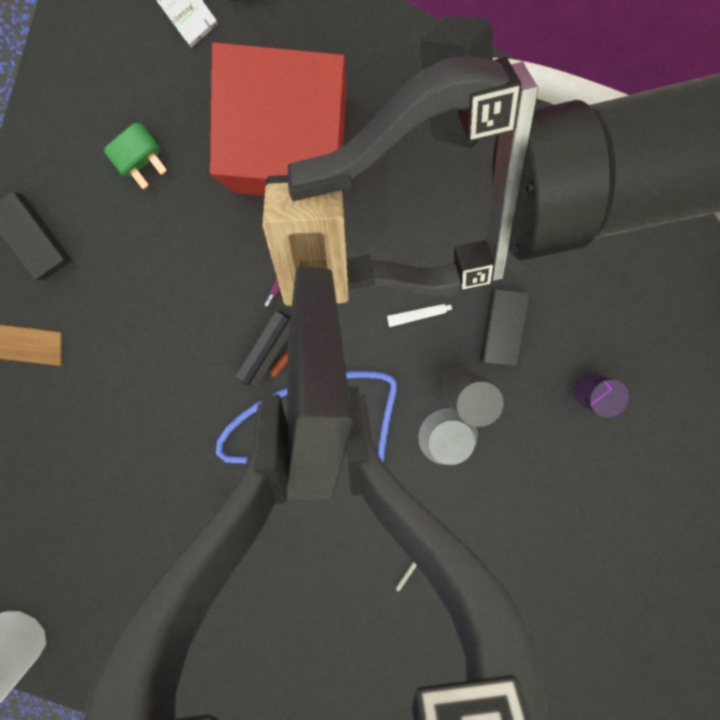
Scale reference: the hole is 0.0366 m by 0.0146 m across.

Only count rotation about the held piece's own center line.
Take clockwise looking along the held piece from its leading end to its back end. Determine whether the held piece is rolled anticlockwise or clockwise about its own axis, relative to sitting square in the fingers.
Anticlockwise
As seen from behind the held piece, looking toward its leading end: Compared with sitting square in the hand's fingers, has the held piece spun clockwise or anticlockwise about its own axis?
Clockwise
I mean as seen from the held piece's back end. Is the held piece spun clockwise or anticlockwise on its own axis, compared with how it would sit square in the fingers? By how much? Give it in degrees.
14° clockwise
